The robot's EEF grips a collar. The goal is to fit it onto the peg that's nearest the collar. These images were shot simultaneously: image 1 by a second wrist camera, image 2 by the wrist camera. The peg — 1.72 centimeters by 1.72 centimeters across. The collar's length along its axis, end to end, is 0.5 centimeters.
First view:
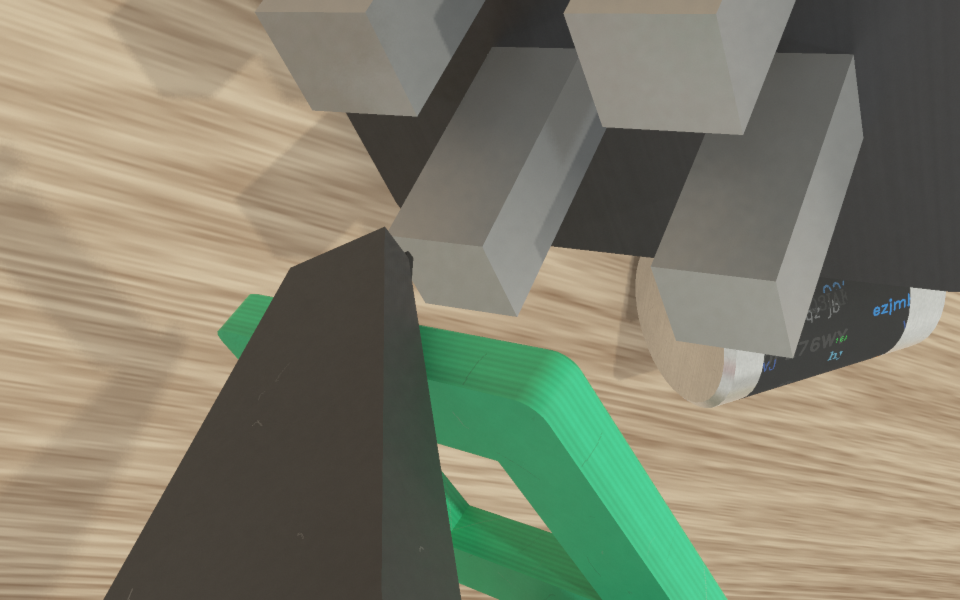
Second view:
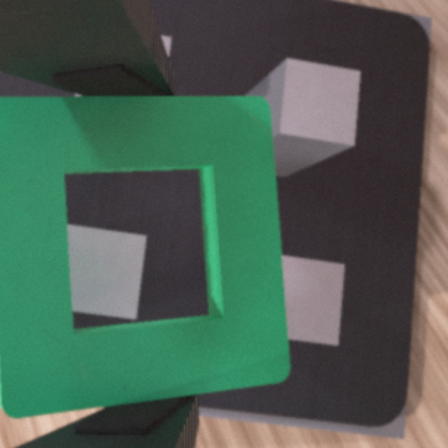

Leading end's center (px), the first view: (496, 464)
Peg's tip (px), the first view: (654, 75)
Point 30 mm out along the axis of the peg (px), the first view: (557, 287)
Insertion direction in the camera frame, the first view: [0.39, -0.78, 0.49]
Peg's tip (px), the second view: (100, 271)
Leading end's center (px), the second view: (134, 246)
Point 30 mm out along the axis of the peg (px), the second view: (120, 265)
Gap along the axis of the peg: 49.2 mm
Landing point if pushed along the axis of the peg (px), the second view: (96, 263)
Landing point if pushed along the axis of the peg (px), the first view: (665, 86)

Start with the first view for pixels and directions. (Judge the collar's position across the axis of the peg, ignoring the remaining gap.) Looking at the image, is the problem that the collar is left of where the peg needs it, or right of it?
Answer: It's right of it.

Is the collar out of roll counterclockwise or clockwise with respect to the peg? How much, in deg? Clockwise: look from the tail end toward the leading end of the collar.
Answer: 12 degrees counterclockwise

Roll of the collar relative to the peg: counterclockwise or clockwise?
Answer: Counterclockwise

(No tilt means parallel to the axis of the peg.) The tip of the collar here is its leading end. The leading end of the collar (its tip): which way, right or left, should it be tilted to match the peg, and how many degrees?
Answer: Left, 10°

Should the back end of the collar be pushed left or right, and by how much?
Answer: Right, 10°

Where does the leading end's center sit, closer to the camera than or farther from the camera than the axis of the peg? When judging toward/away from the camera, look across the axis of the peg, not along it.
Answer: Farther

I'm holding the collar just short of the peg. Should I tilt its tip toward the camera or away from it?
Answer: Away from the camera.

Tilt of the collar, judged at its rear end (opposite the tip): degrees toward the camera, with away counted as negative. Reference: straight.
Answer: -3°

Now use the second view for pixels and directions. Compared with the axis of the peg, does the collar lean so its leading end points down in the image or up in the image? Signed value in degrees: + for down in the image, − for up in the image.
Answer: -4

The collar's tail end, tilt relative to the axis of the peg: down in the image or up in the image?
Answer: Down

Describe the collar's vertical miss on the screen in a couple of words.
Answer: Too far up
